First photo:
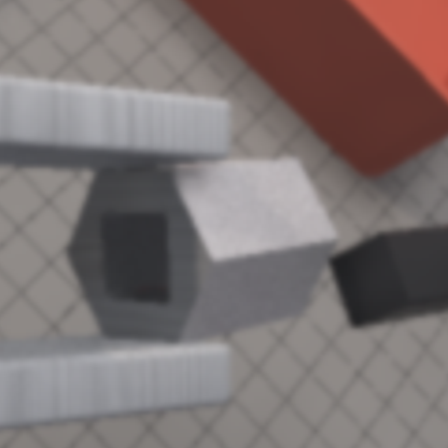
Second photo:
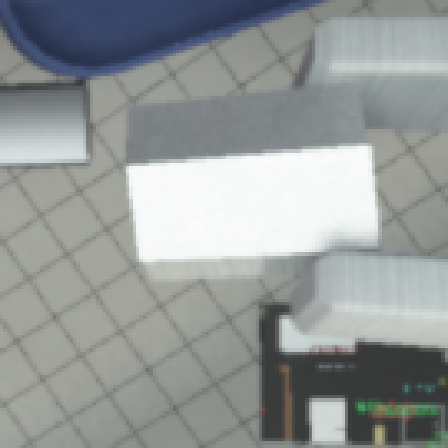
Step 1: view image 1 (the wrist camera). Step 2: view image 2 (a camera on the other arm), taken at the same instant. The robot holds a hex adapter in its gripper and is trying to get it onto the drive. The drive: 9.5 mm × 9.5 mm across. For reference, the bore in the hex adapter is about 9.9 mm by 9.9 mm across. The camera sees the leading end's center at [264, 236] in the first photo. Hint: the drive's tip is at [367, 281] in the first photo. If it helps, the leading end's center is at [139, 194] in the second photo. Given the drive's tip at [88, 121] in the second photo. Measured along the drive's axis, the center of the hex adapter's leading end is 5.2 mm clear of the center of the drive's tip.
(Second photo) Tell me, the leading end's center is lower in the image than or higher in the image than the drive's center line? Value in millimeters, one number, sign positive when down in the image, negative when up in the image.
8.8
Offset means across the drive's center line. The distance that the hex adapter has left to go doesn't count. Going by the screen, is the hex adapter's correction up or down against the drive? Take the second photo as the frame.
The correction is up on the screen.
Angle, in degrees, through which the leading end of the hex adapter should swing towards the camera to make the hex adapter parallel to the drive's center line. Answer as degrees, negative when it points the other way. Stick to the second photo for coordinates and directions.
6
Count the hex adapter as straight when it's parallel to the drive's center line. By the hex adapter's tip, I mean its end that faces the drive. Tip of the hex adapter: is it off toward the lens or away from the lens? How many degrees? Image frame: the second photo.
Away from the lens, 6°
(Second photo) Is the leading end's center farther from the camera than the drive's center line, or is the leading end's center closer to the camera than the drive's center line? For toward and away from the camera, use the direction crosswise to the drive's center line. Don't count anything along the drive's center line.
farther
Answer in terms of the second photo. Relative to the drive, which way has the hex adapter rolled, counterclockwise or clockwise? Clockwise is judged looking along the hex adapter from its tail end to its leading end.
clockwise
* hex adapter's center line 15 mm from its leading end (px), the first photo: [187, 248]
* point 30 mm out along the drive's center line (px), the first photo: [184, 307]
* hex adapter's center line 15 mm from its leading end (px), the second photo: [276, 184]
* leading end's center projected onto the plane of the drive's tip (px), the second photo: [95, 195]
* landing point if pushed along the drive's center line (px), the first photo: [292, 233]
